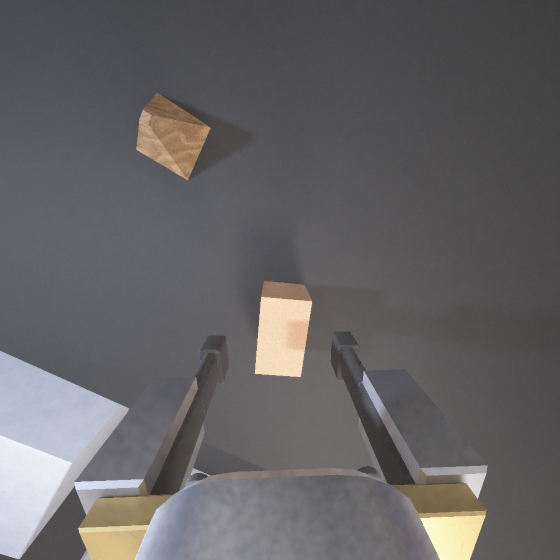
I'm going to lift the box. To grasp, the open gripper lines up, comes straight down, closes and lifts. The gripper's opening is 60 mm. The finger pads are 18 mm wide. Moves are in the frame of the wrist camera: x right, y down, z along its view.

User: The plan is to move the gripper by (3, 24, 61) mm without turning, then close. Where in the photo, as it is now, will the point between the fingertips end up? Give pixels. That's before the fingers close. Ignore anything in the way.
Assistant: (283, 354)

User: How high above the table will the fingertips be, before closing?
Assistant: 12 mm

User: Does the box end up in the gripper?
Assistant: Yes.
